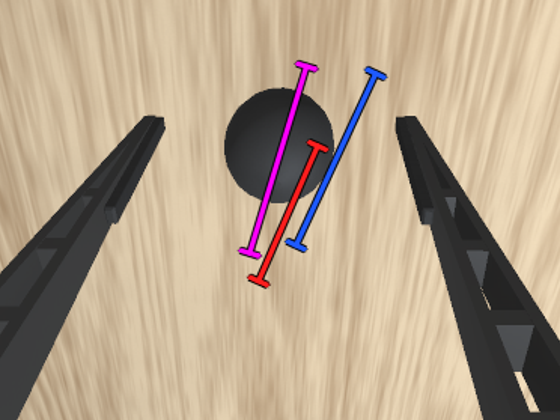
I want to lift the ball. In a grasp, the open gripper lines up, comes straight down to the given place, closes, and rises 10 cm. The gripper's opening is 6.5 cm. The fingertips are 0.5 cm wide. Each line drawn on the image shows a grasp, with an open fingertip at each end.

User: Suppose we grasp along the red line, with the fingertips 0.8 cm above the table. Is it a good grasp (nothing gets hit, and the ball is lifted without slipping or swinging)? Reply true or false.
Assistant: false
